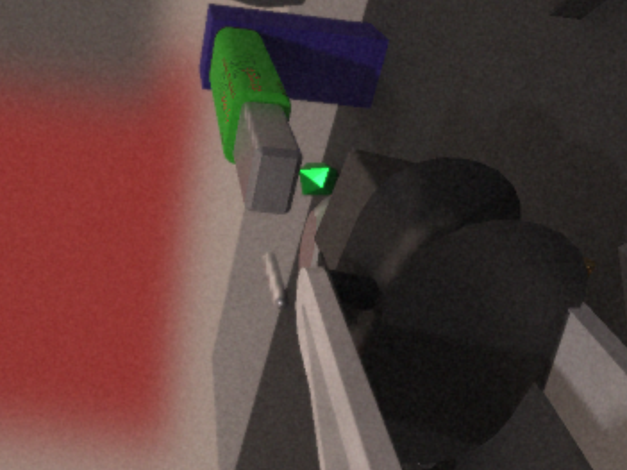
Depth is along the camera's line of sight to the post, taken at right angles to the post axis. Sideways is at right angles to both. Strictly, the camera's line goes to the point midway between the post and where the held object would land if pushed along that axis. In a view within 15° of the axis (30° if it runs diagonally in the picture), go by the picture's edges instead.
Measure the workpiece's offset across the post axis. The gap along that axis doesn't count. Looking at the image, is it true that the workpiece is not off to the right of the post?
No

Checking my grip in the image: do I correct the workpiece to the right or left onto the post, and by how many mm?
Left, 22 mm

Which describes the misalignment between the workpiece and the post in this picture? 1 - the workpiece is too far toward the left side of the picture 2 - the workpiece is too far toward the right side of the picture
2

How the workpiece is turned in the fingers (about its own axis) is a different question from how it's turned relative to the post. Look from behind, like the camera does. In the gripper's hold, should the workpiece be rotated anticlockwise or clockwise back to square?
It should be rotated anticlockwise by 15 degrees.

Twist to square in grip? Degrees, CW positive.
-15°

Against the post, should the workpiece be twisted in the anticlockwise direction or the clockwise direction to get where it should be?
anticlockwise

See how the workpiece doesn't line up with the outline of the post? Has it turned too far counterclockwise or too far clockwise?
clockwise

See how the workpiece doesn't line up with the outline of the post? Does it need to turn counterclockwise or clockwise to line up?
counterclockwise
